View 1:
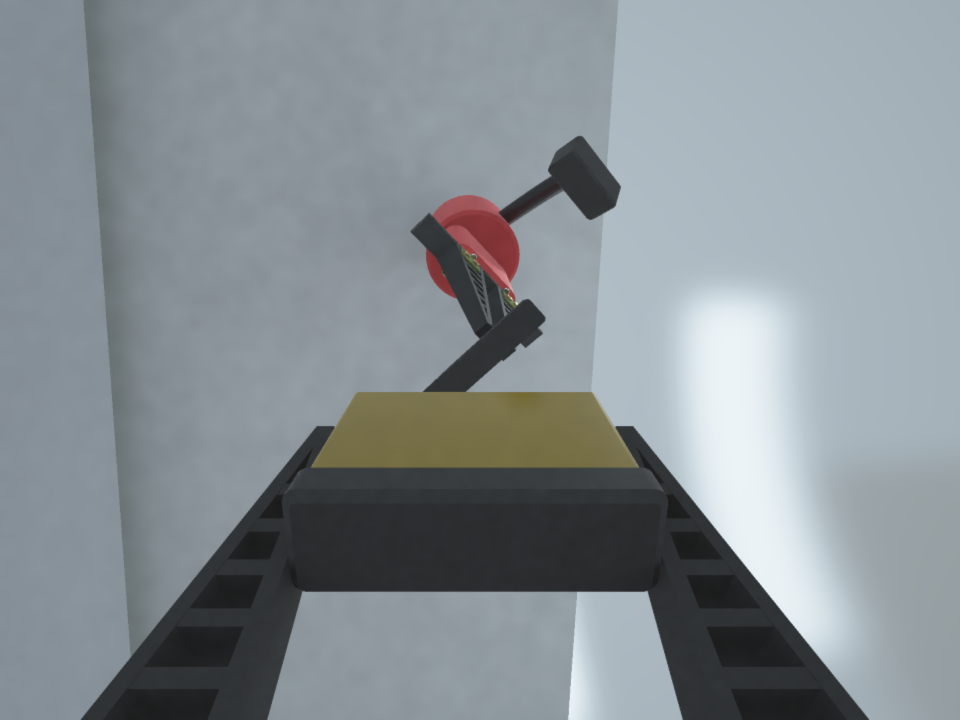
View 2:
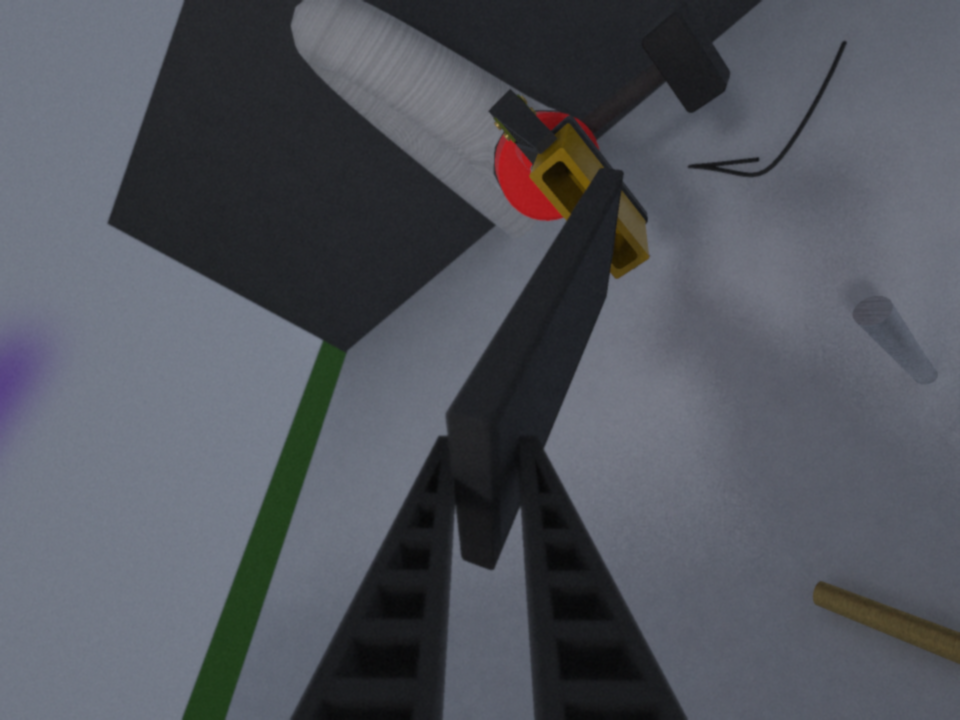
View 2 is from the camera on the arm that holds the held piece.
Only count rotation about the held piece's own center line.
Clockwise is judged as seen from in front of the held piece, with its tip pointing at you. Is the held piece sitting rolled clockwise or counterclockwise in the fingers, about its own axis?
Clockwise
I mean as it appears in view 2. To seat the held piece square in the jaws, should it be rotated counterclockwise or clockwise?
Clockwise
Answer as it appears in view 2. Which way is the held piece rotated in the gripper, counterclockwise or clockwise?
Counterclockwise
